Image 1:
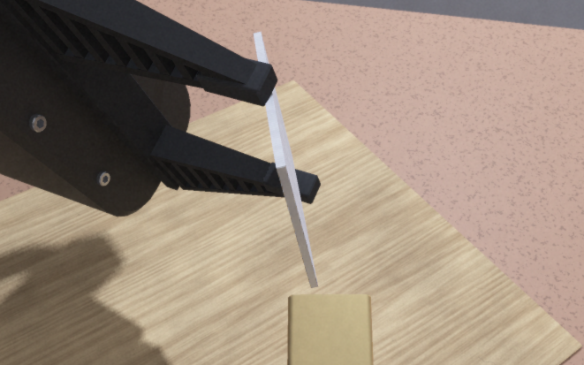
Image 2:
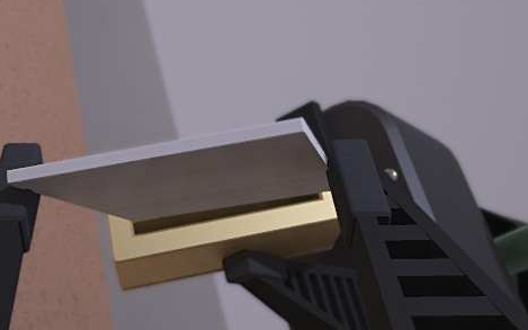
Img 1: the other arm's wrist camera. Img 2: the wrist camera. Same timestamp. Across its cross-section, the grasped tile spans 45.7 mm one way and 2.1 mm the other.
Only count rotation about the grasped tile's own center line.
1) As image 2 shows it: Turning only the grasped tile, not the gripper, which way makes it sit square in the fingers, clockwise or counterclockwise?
clockwise
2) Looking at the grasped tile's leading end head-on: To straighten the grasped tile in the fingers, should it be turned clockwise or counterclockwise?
counterclockwise
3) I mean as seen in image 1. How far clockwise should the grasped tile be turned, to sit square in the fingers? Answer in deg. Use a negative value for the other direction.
-6
